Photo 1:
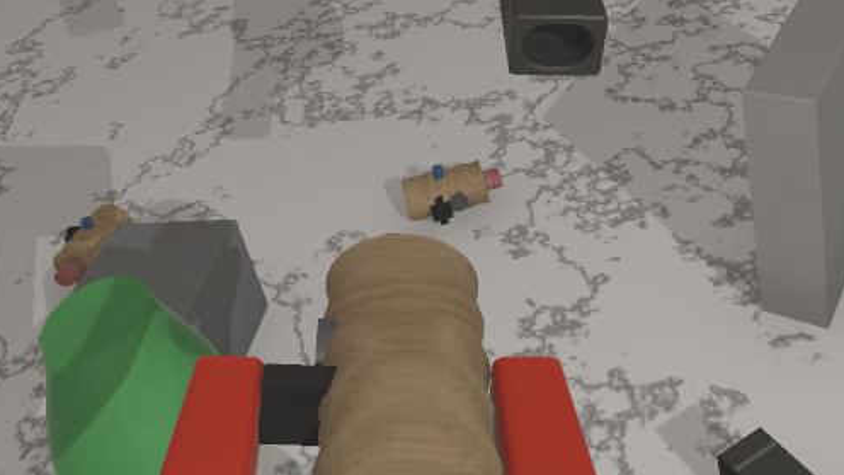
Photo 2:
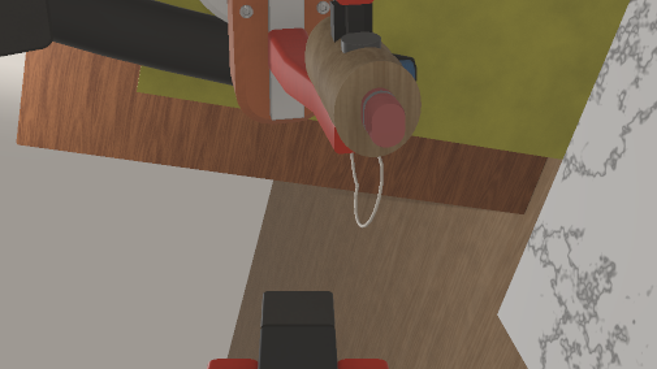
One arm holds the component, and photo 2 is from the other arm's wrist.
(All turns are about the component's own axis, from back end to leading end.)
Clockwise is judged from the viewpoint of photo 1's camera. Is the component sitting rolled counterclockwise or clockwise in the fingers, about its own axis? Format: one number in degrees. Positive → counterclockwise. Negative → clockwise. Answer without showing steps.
-2.8
